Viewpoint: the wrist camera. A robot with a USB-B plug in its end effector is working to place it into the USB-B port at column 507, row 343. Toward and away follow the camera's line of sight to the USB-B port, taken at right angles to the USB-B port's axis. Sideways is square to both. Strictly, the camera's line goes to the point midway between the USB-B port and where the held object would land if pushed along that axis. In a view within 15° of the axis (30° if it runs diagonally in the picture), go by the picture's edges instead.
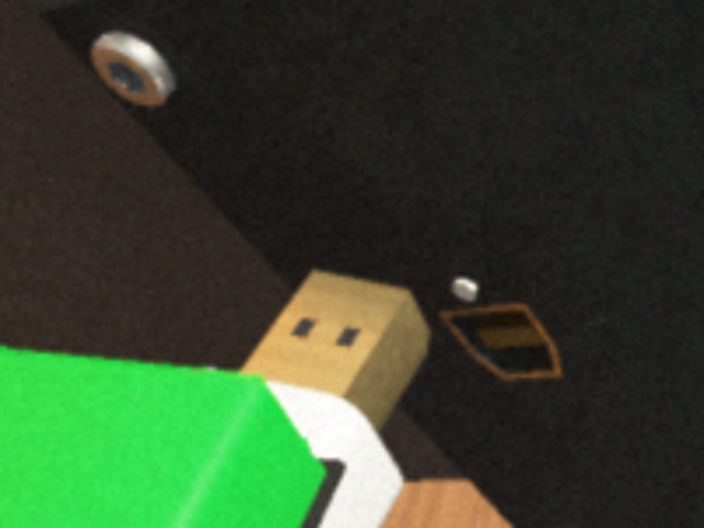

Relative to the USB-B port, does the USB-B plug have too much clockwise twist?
Yes.
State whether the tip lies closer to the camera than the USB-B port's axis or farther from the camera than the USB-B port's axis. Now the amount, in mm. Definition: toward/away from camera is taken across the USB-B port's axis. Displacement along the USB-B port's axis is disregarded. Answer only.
6.6 mm closer
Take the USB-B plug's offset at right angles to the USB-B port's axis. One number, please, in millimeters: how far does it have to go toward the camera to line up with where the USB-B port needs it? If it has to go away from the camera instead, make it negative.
-6.6 mm
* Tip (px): (380, 312)
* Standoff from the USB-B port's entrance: 8.5 mm
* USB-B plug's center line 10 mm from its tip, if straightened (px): (321, 405)
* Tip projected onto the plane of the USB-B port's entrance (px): (425, 242)
